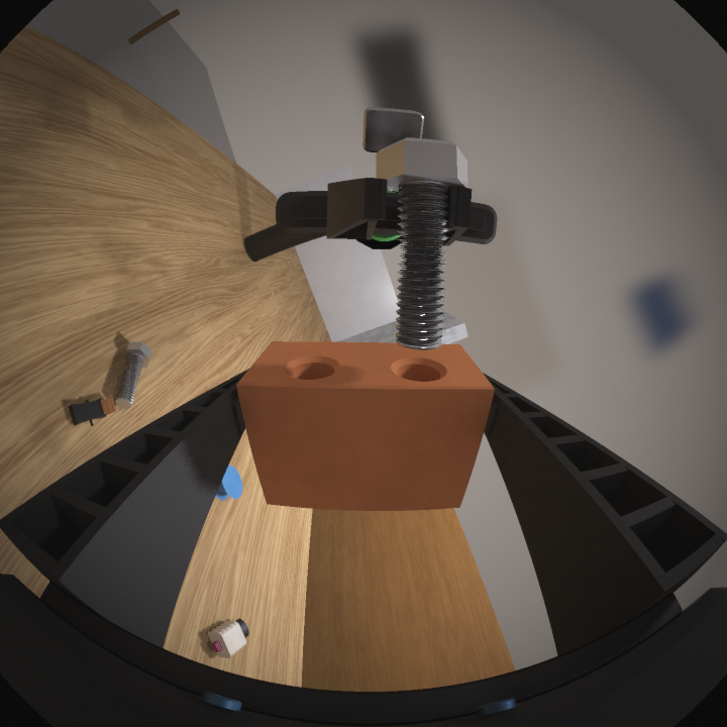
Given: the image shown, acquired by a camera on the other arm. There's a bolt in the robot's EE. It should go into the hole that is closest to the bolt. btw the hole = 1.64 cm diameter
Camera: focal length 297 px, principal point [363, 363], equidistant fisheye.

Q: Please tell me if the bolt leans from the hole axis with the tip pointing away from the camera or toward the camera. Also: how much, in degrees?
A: toward, 2.9°
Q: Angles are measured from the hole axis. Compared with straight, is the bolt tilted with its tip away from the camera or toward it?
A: It's tilted with its tip toward the camera.
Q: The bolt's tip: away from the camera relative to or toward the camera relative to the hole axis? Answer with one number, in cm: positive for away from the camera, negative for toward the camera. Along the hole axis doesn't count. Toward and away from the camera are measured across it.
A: -0.5
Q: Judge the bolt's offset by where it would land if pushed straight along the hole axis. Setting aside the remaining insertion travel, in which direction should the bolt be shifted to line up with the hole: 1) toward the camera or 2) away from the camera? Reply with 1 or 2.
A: 2
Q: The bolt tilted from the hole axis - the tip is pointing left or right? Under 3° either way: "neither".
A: neither
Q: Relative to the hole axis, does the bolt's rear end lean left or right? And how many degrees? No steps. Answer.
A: left, 1.2°
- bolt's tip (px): [418, 343]
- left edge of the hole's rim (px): [396, 366]
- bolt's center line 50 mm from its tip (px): [423, 188]
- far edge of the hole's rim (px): [419, 359]
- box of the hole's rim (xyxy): [396, 359, 441, 378]
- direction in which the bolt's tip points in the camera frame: [0.00, 0.93, 0.36]
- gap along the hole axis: 1.1 cm
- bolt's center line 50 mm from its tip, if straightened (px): [426, 187]
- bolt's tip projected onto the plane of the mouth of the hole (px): [415, 374]
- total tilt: 3.1°
